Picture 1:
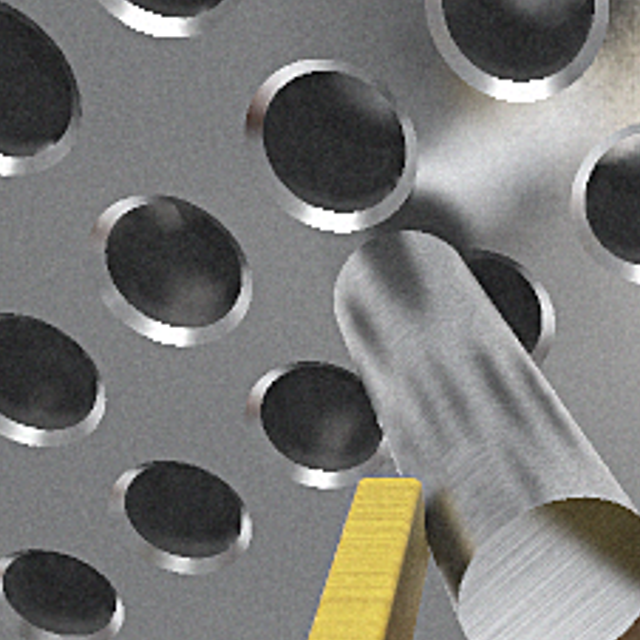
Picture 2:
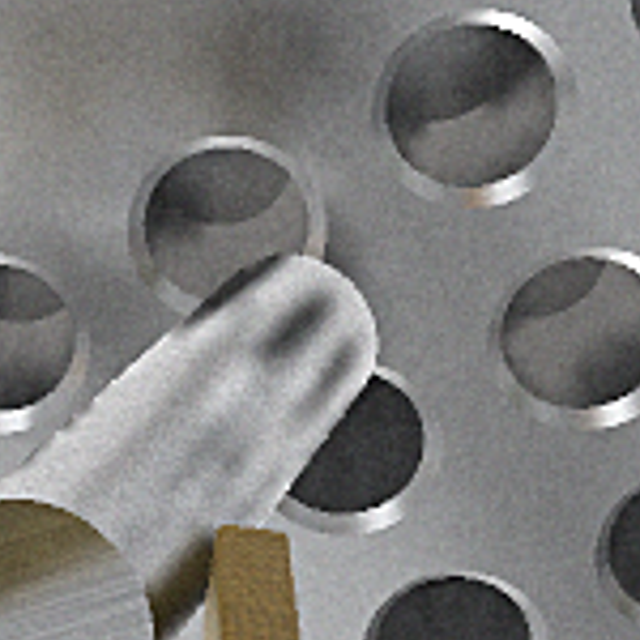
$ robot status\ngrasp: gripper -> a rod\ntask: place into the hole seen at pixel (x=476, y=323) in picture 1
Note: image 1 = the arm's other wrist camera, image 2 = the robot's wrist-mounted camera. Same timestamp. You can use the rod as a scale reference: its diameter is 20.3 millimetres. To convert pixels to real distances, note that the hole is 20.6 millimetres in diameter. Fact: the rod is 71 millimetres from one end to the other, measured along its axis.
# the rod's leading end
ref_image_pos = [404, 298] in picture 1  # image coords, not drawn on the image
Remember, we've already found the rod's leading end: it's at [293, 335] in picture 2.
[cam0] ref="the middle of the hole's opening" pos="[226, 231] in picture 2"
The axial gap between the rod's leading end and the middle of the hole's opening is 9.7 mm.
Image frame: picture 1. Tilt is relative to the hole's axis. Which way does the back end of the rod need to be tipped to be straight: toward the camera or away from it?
The back end needs to be tipped away from the camera.
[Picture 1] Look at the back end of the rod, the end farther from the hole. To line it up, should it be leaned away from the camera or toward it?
Away
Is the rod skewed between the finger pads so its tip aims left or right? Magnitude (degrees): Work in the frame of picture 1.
left, 20.7 deg
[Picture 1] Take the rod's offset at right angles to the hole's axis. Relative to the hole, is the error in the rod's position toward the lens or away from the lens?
Toward the lens
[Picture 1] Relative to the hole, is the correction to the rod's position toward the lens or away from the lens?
Away from the lens
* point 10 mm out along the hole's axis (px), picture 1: [470, 353]
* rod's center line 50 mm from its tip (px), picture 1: [501, 476]
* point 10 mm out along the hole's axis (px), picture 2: [228, 258]
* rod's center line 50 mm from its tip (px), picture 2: [134, 509]
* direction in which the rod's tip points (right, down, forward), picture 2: [0.40, -0.23, 0.89]
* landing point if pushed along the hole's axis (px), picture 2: [289, 305]
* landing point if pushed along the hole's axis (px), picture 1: [413, 271]
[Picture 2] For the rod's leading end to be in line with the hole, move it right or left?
left
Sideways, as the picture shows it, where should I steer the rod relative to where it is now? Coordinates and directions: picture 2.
Further left
